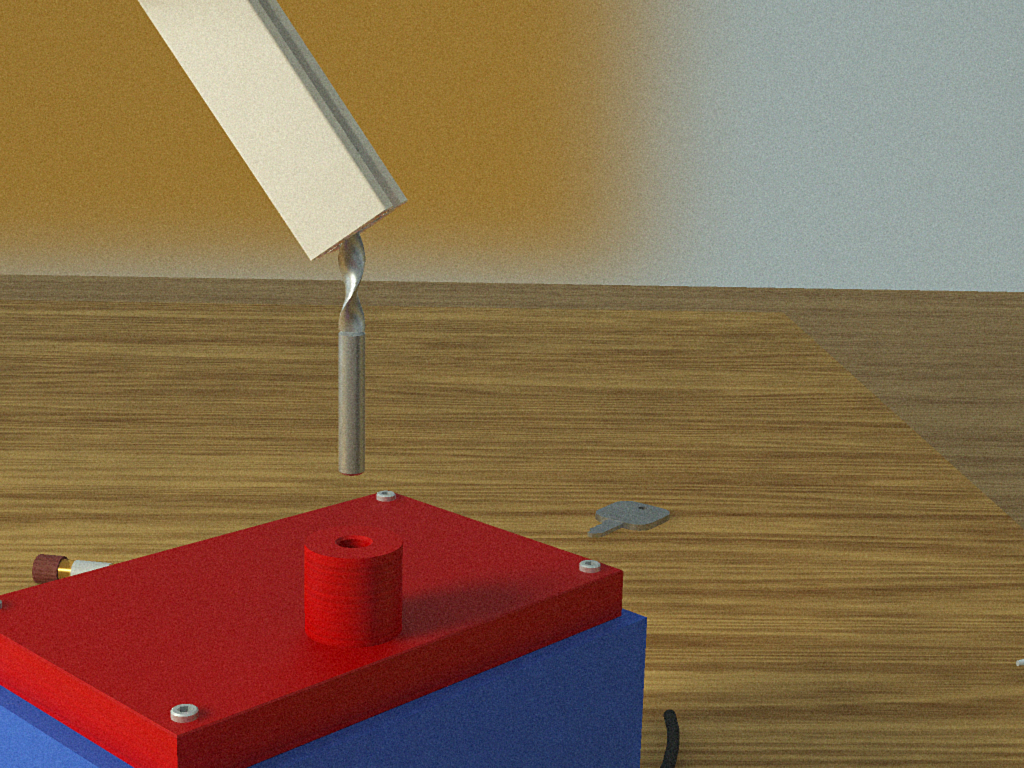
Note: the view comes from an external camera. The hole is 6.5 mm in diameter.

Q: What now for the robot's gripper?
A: It's lined up and straight, so guide it straight in.
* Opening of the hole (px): (353, 541)
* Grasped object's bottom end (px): (351, 472)
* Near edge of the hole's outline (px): (353, 546)
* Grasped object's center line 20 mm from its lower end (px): (351, 376)
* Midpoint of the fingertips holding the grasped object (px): (360, 231)
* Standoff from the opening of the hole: 14.7 mm
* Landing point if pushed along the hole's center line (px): (351, 541)
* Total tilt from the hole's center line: 0°
